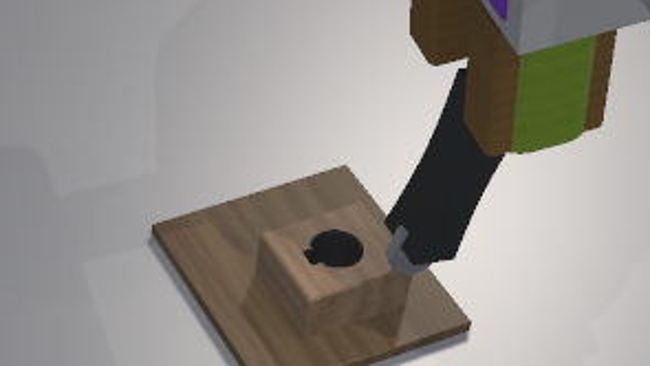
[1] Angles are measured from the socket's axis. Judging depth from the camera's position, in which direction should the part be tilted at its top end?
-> Toward the camera's position

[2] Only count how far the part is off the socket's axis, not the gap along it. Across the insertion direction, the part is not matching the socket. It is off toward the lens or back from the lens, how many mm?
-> Toward the lens, 1.7 mm.

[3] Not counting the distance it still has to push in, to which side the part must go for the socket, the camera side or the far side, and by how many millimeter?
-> To the far side, 1.7 mm.

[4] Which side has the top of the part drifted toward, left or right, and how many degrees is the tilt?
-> Right, 11°

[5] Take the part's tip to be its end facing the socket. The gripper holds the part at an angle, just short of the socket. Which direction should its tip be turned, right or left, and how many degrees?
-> Right, 11 degrees

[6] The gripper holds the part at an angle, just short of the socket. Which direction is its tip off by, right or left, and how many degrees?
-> Left, 11 degrees

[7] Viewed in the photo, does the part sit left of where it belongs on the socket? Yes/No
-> No

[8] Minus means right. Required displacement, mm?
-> 11.1 mm

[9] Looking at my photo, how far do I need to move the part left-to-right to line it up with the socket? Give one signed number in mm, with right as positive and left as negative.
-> -11.1 mm
